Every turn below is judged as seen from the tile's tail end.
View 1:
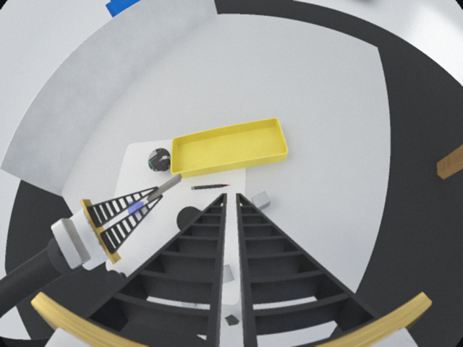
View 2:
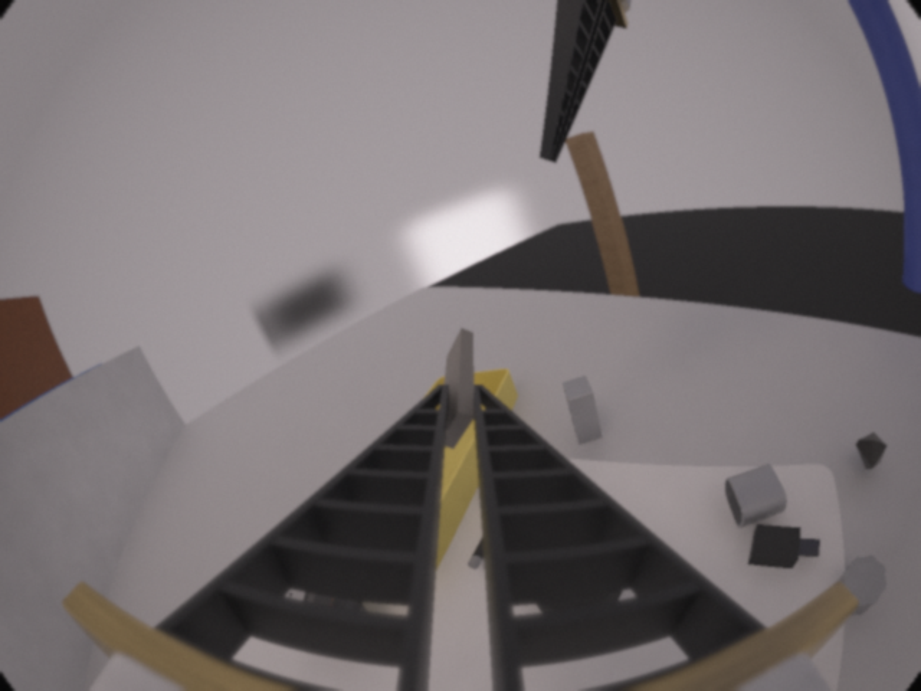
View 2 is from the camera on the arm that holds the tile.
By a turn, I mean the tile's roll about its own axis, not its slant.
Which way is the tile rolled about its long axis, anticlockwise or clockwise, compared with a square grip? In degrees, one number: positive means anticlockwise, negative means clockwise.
-24
